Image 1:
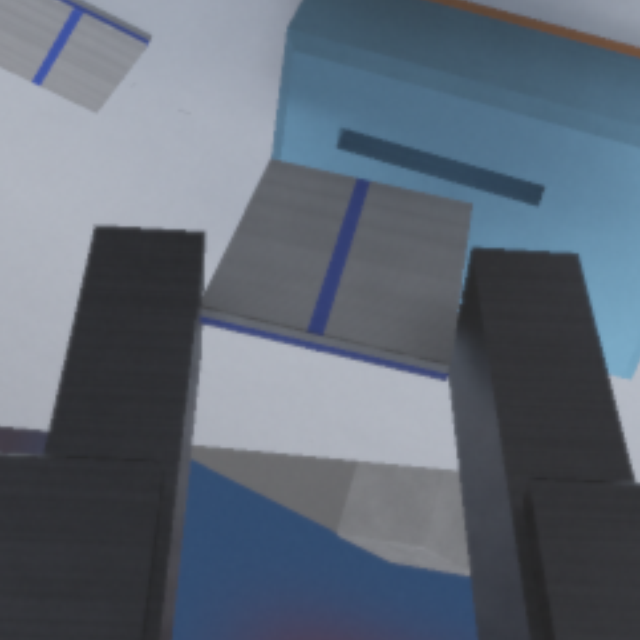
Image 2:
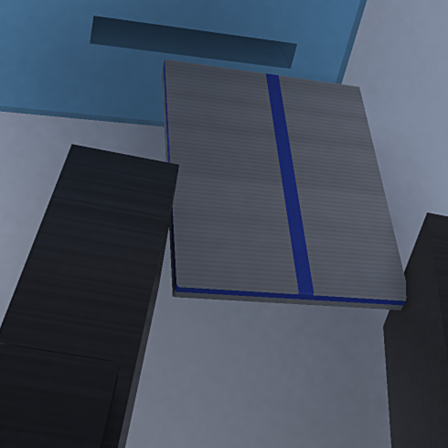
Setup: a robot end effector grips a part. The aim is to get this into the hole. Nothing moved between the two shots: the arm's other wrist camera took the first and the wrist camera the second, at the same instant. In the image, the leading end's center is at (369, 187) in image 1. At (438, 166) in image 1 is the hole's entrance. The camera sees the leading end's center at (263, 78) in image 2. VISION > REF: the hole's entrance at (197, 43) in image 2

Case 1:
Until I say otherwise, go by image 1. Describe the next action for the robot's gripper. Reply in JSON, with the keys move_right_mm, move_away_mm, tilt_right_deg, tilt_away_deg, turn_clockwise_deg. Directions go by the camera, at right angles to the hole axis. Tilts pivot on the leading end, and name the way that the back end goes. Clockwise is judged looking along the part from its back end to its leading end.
{"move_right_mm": 6.8, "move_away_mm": -0.3, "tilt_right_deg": -3, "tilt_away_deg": 16, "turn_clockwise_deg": 1}
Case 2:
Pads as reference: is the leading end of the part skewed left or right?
right
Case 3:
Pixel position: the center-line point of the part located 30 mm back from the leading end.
(325, 332)
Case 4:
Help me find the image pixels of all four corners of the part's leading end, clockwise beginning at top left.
(270, 157), (473, 202), (469, 218), (268, 173)
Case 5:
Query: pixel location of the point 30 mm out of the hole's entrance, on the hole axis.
(376, 357)
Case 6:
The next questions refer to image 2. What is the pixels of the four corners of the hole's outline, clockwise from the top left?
(93, 15), (297, 43), (290, 68), (89, 43)
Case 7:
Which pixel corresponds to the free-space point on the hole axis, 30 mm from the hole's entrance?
(254, 174)
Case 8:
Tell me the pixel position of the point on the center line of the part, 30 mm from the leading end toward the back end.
(293, 282)
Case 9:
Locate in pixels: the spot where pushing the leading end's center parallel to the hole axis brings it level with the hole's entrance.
(249, 53)
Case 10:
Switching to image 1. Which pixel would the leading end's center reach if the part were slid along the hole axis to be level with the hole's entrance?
(384, 149)
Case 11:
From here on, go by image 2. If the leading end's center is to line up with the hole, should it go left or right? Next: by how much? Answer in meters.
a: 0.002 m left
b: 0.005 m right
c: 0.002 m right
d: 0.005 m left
d
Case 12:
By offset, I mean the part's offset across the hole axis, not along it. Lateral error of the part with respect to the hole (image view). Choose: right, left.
Right
